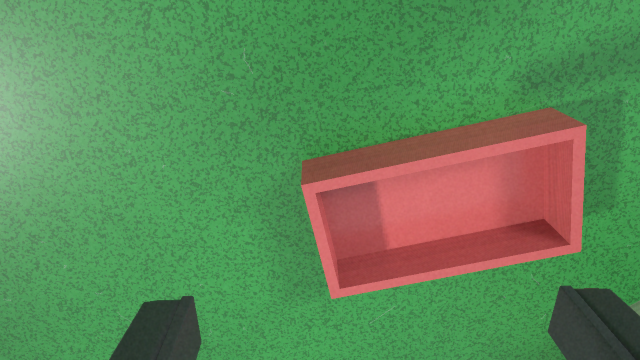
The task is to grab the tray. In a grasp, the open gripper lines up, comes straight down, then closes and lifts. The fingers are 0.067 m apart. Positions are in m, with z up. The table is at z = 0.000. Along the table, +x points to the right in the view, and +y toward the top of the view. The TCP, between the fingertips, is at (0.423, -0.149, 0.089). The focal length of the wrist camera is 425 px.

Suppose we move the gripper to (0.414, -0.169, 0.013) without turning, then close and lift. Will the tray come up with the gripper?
Yes.

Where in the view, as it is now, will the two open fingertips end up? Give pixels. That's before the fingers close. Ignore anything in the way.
(232, 213) and (412, 209)

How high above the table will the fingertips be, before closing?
0.013 m

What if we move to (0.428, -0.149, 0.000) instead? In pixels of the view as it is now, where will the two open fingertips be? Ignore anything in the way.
(268, 151) and (444, 146)
